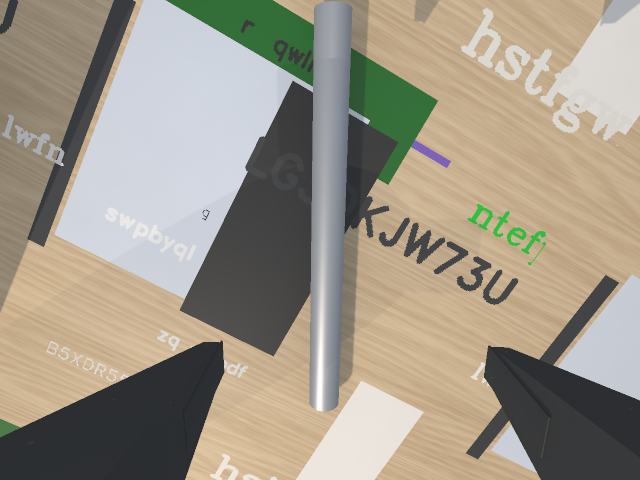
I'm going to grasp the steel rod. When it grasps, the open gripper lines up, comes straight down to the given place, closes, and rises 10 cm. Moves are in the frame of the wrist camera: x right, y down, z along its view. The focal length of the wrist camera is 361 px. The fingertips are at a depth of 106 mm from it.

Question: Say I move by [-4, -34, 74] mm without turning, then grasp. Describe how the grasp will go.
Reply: The fingers miss it, and close on air.

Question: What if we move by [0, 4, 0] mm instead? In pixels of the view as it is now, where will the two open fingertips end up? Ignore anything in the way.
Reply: [223, 370] and [485, 374]

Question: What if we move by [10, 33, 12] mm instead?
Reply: [263, 445] and [500, 450]
